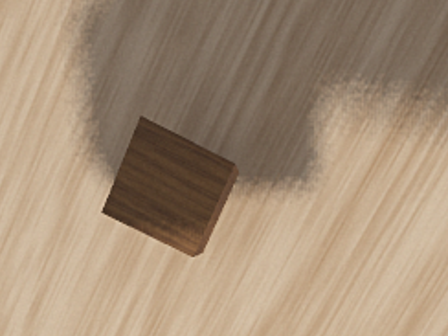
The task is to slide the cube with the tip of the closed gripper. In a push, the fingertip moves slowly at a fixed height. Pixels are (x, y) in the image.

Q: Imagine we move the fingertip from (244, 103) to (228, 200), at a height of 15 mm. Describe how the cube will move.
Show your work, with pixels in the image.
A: In the image, it goes mostly down.
The center of mass is at (175, 191).
The push's line passes right of the center of mass.
Pushing down, right of the center of mass, turns it clockwise.
Answer: It slides, and turns clockwise by about 50° (seen from above).
